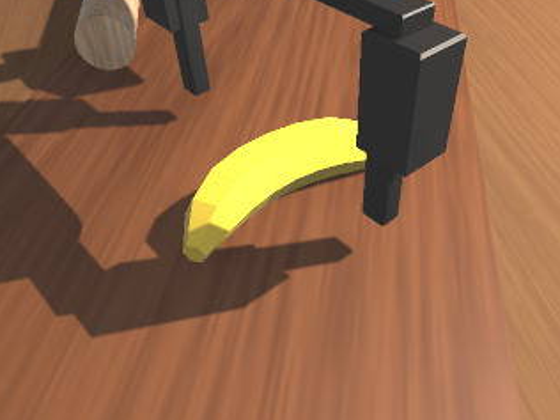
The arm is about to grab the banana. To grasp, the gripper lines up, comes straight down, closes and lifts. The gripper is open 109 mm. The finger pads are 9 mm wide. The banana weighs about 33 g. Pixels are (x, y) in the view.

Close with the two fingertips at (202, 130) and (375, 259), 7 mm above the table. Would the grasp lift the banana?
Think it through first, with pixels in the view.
Way in: clear.
The fingers overlap it by 15 mm from their tips.
Width at the pads: 25 mm
Once gripped, the pads press on it head-on.
Weight: about 33 g
Center of mass: (283, 169), 7 mm horizontally from the middle of where it's gripped
The pads can hold that.
Answer: Yes.
